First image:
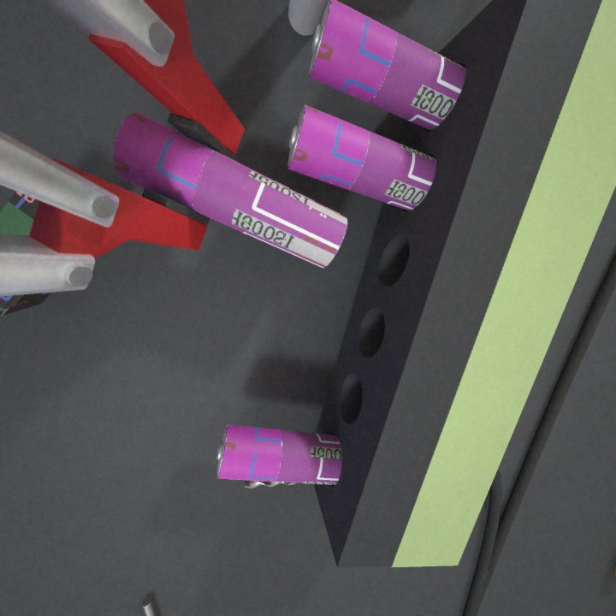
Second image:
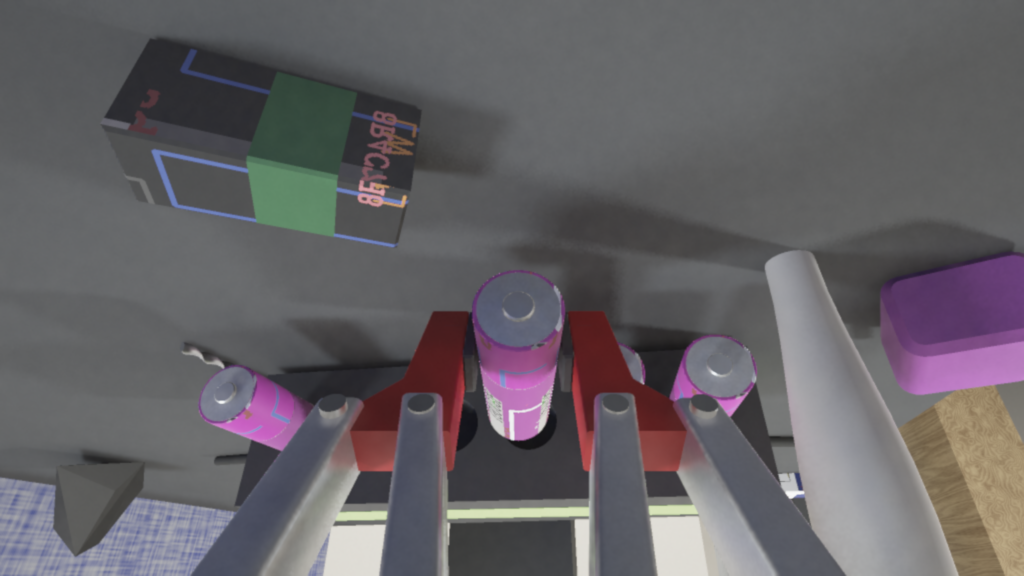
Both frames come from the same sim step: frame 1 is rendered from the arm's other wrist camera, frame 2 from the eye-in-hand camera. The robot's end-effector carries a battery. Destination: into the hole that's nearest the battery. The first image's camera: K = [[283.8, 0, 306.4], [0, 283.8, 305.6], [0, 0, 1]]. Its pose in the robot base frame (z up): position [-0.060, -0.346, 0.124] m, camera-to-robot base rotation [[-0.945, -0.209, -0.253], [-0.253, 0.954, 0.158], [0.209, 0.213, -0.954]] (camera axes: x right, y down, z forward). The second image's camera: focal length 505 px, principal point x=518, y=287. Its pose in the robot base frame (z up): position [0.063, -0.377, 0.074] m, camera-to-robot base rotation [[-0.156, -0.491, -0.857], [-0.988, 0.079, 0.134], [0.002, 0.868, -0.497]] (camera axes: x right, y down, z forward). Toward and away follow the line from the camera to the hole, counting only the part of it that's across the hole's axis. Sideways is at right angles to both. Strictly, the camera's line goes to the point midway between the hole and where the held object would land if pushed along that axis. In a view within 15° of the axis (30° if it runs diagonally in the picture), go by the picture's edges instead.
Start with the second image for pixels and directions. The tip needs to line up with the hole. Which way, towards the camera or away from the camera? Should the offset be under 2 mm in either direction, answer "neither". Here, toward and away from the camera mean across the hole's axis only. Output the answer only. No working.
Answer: Away

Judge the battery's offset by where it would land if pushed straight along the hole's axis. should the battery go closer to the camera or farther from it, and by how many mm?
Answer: farther from the camera, 2.9 mm

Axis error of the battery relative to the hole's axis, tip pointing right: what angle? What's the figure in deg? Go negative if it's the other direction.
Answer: -9

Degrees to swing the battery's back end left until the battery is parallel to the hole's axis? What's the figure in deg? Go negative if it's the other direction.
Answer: 9

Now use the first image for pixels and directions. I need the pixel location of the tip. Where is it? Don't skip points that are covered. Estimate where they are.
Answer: x=334, y=243

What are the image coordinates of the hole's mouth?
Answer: x=392, y=261

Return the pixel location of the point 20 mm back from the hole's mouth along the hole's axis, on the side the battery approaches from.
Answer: x=343, y=247

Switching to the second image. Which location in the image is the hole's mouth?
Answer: x=528, y=421

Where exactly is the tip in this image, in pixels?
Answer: x=518, y=410

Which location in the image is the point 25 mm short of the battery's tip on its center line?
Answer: x=518, y=381

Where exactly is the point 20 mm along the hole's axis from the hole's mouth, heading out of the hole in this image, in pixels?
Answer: x=520, y=404

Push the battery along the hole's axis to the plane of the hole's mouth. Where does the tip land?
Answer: x=529, y=430

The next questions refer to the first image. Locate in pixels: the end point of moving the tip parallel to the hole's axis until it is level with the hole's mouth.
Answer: x=397, y=261
